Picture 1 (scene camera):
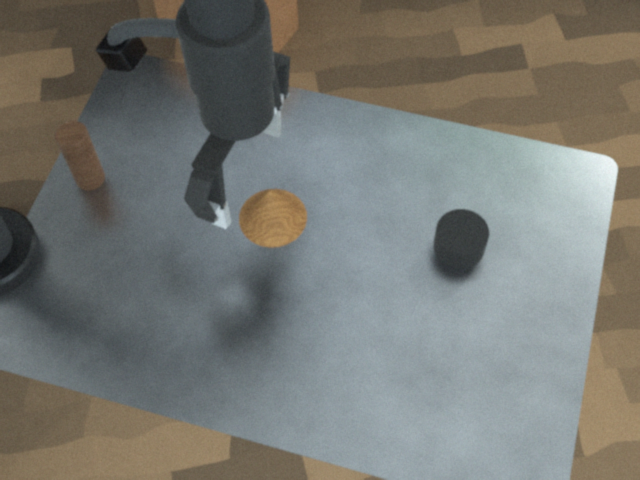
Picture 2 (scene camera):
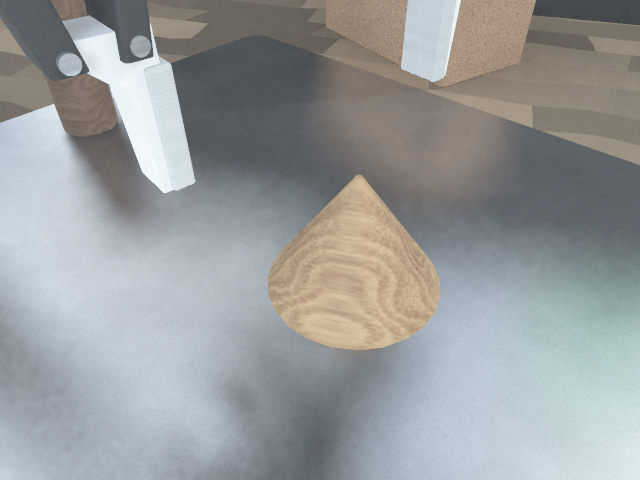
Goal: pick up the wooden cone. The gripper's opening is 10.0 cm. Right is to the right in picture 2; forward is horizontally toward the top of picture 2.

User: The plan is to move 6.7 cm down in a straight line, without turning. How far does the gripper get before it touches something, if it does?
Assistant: About 6.1 cm
